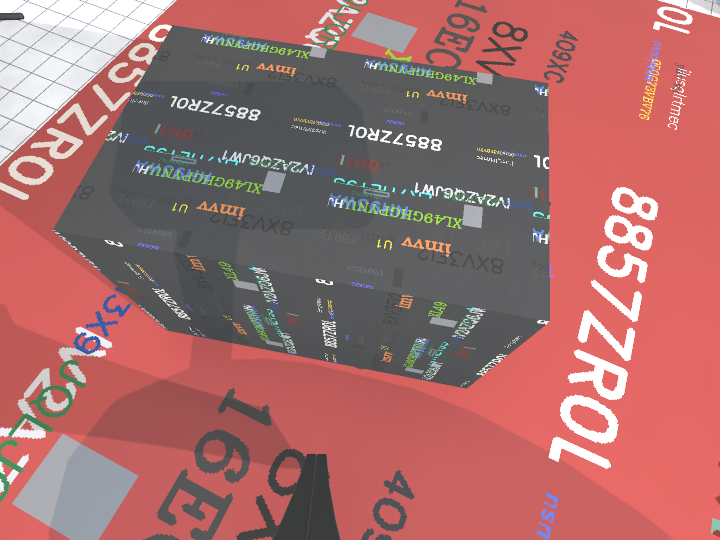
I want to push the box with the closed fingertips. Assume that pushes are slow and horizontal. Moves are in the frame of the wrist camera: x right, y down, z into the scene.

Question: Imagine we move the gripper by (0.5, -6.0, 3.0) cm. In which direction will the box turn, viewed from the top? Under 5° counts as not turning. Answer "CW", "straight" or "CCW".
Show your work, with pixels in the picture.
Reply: The push goes from (316, 468) to (334, 293).
In the picture, it goes mostly up.
The center of mass is at (332, 223). Projected to the push's height, it's at (334, 262).
The push's line passes through the center of mass.
Pushing up, through the center of mass, slides it with almost no turn.
Answer: straight
